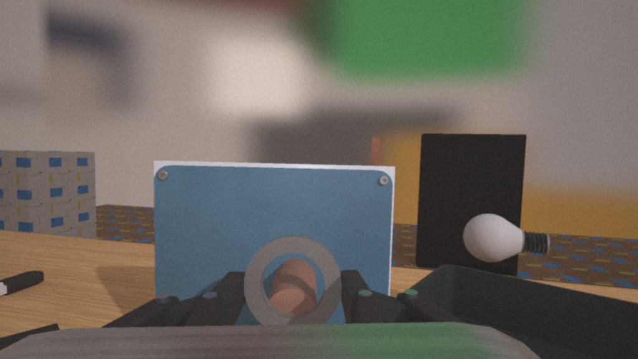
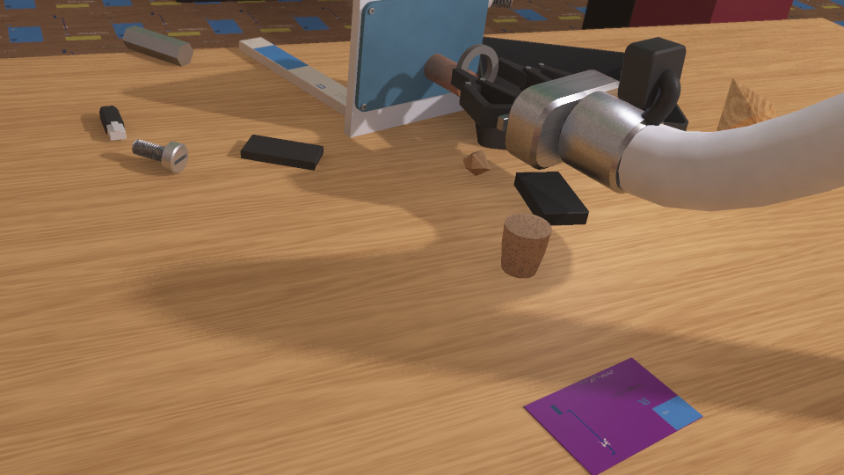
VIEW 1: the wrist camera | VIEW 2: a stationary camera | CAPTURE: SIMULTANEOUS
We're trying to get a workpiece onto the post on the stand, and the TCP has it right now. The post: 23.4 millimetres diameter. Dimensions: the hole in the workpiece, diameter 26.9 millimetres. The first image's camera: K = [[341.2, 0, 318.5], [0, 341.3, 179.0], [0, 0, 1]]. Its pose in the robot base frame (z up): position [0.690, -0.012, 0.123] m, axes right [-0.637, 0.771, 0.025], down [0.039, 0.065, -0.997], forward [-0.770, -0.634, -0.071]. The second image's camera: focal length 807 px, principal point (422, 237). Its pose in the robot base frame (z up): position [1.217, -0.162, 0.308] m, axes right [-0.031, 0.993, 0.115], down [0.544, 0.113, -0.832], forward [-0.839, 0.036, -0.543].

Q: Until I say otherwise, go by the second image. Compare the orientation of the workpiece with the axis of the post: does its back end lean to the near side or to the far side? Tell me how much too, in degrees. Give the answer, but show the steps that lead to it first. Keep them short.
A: If it were straight, the workpiece would be seen about 49° from end-on
It's seen about 43° from end-on
Its back end leans 49 - 43 = 6° to the near side, so its leading end points to the far side
=> near side, 6°

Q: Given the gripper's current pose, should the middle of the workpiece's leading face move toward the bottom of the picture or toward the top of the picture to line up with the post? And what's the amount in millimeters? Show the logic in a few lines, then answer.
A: Leading end at (475, 68), post at (468, 85)
Gap along the axis ≈ 3.5 mm
Pushed straight on, it lands at (472, 66)
Its miss has a component of 18.3 px toward the top of the picture
Scale that way ≈ 1.23 px/mm
Offset = 18.3 / 1.23 = 14.9 mm
=> down, 14.9 mm

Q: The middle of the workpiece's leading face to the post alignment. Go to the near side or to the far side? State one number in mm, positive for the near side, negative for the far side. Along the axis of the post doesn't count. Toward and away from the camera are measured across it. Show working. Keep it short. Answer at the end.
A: The second image: leading end at (475, 68), post at (468, 85)
The first image: leading end at (294, 281), post at (290, 314)
Let g be the gap along the axis, d the offset away from the second image's camera, and s the offset downward in the second image
s ≈ -14.8 mm
In the second image it looks -1.8 mm out along the axis: 0.76 g + 0.65 d + 0.01 s = -1.8
In the first image it looks -0.4 mm across the axis (right is positive): 0.92 d - 0.39 s = -0.4
Solving: g = 3.6 mm, d = -6.7 mm
=> -6.7

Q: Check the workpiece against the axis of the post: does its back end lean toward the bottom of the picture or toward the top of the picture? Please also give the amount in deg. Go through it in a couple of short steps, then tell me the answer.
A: Leading end at (475, 68)
10 mm back along its center line: (482, 71)
If it were straight, that would be at (483, 72)
The difference has a component of 0.7 px toward the top of the picture
At about 1.26 px/mm, that's 0.7 / 1.26 = 0.6 mm
Its back end leans asin(0.6 / 10) = 3° that way, so its leading end points toward the bottom of the picture
=> up, 3°
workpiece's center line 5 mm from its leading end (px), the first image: (292, 285)
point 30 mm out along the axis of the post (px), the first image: (286, 354)
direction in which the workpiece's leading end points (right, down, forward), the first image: [0.04, 0.03, 1.00]
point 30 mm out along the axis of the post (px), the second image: (492, 99)
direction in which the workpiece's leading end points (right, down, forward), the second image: [-0.59, -0.42, 0.69]
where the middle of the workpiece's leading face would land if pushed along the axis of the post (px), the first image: (294, 278)

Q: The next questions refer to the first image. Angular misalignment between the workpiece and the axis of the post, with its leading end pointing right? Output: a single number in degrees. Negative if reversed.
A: 4

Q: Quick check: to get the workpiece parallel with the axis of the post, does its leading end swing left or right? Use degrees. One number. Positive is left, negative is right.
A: 4
